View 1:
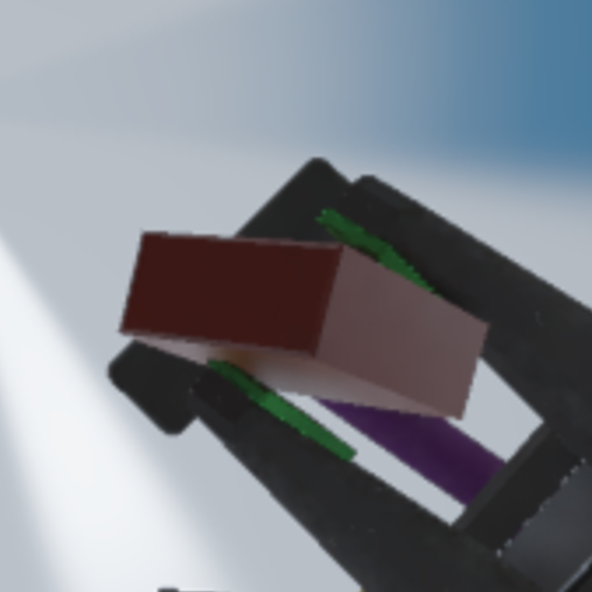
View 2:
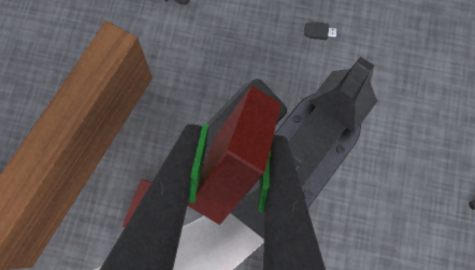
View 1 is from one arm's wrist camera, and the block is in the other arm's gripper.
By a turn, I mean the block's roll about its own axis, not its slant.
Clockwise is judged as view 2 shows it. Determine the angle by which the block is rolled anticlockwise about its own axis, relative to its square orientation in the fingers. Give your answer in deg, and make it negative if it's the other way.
-25
